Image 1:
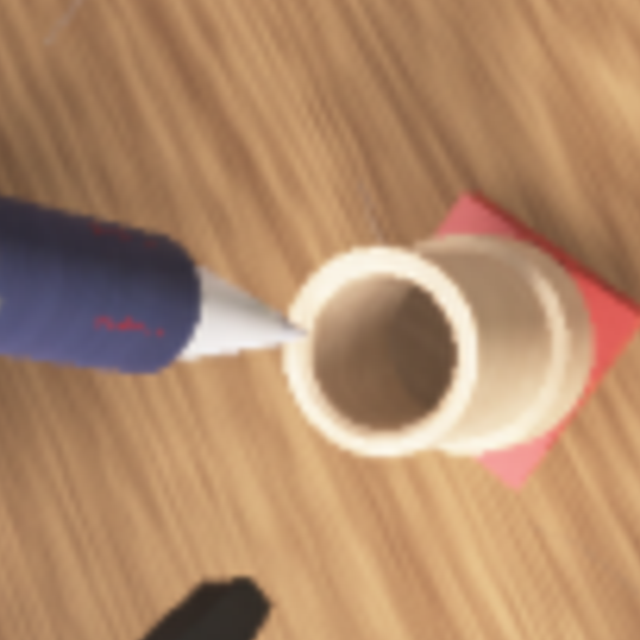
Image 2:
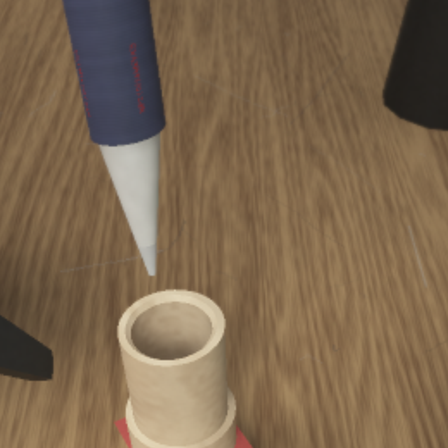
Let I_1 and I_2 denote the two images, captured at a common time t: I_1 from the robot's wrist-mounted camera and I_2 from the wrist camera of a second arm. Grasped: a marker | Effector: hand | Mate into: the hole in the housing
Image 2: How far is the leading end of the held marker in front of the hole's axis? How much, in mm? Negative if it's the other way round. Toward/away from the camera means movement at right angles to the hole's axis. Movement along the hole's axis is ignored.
-4.9

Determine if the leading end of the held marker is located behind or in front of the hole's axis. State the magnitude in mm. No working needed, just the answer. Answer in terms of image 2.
4.9 mm behind

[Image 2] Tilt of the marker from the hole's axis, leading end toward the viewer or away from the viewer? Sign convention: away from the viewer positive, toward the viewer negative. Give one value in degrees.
-10

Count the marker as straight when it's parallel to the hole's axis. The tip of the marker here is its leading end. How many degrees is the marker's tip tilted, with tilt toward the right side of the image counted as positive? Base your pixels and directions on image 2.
2°

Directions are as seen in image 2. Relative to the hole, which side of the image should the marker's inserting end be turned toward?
Left

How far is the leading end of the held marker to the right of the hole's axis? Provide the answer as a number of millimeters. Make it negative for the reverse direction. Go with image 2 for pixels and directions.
-2.7

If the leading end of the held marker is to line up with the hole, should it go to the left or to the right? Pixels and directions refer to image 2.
right
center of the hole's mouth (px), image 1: x=378, y=351
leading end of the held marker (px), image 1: x=300, y=333
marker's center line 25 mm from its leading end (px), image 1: x=179, y=309
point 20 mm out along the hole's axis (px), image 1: x=311, y=358
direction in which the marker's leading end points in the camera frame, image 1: [0.63, 0.15, 0.76]
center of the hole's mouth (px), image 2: x=170, y=326
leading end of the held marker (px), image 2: x=152, y=274
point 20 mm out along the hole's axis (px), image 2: x=162, y=256
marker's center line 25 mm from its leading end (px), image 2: x=133, y=163
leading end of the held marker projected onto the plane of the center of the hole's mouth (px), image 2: x=157, y=313
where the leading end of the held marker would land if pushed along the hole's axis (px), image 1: x=339, y=330
